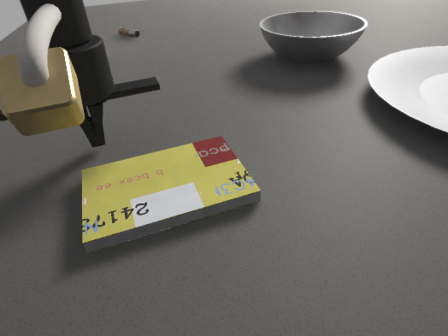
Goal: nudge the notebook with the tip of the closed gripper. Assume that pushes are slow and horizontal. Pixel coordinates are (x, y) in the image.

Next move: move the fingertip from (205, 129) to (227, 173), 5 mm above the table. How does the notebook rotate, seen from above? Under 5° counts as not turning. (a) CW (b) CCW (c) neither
a
